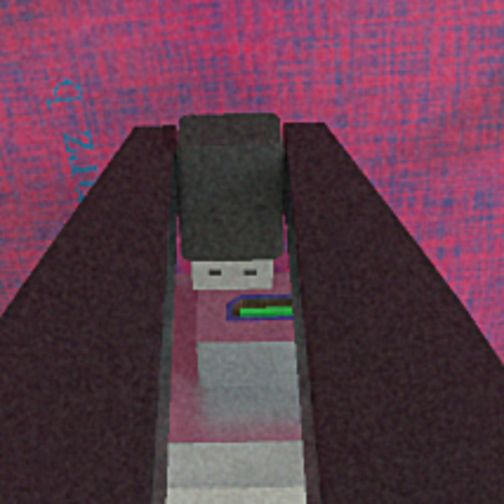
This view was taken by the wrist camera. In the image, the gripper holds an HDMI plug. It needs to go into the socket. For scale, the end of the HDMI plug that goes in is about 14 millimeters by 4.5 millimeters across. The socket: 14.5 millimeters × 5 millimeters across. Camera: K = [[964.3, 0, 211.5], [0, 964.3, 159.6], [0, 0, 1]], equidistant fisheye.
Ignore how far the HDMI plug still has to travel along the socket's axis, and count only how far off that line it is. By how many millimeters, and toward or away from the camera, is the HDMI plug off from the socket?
8.2 mm toward the camera.

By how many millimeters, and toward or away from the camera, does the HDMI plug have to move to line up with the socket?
8.2 mm away from the camera.

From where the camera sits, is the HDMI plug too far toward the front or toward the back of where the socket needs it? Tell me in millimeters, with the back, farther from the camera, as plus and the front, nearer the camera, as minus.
-8.2 mm

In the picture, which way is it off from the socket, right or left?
left
